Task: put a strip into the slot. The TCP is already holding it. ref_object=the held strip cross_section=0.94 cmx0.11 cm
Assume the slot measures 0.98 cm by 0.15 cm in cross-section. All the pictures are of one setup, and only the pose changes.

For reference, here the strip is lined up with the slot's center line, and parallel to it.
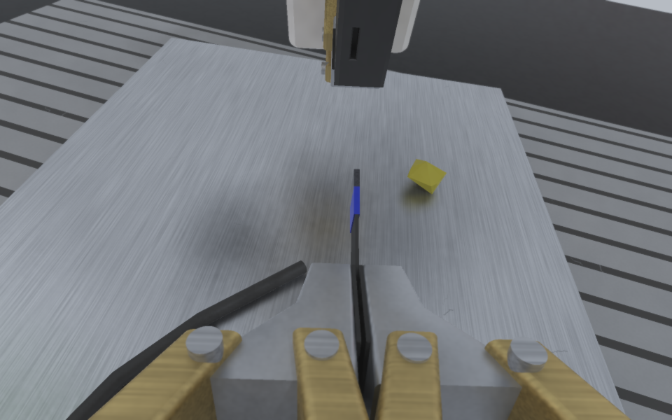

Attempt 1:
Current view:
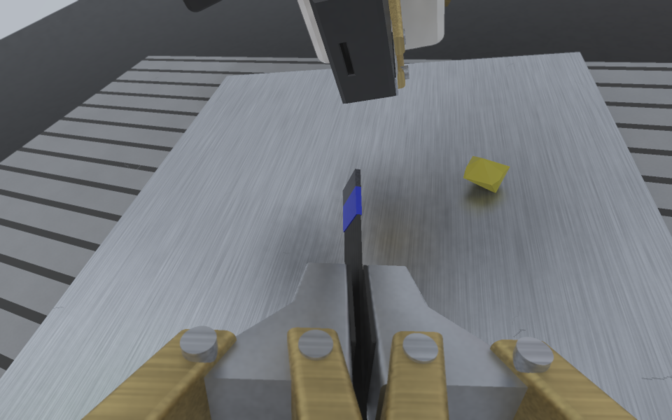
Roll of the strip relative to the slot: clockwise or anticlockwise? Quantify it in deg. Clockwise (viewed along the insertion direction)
28 deg clockwise
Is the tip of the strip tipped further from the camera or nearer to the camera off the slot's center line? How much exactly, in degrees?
0 deg
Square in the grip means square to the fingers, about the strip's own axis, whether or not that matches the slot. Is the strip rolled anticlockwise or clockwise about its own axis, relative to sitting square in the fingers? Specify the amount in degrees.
11 deg clockwise
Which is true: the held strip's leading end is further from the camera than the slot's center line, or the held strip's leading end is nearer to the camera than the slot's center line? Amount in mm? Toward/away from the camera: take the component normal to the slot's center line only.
3.9 mm further
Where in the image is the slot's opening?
(347, 60)
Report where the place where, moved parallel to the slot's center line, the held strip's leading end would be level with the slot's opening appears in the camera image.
(350, 72)
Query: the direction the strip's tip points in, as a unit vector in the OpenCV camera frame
[0.00, -0.90, 0.44]
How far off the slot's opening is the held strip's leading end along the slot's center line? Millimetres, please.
30.4 mm

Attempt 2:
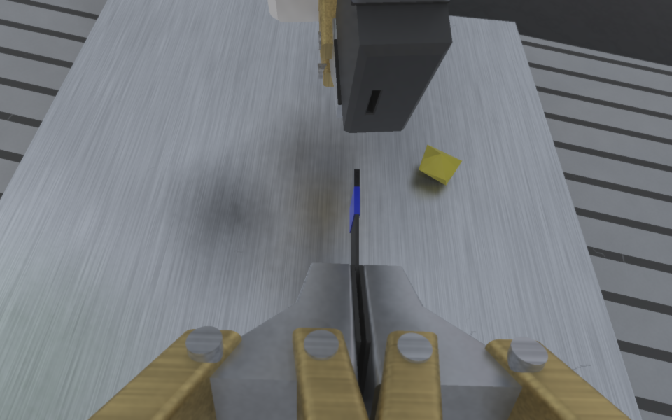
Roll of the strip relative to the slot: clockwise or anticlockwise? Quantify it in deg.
1 deg clockwise
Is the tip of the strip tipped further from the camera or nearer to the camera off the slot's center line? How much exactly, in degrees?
15 deg further
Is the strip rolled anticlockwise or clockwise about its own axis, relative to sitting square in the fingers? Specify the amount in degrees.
1 deg clockwise
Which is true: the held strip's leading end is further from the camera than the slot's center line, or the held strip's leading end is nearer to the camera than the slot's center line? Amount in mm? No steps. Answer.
8.4 mm further
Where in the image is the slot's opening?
(373, 103)
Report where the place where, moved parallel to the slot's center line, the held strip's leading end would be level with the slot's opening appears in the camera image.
(350, 122)
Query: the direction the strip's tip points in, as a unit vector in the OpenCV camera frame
[0.03, -0.90, 0.44]
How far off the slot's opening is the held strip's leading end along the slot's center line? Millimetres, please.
13.1 mm

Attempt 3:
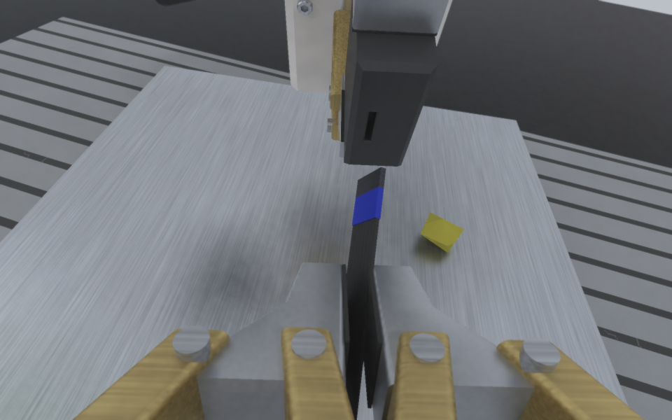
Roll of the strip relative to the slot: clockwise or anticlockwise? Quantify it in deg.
23 deg clockwise
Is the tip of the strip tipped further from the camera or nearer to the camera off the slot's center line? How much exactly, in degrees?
9 deg nearer
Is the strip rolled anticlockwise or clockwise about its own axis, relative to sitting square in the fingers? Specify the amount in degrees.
22 deg clockwise
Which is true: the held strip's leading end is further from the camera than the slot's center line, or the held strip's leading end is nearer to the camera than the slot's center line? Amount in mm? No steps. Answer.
0.2 mm nearer
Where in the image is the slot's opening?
(370, 127)
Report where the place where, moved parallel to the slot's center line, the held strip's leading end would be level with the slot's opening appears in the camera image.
(370, 127)
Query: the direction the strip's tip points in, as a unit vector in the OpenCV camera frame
[0.14, -0.95, 0.27]
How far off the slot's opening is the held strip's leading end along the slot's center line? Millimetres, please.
11.7 mm
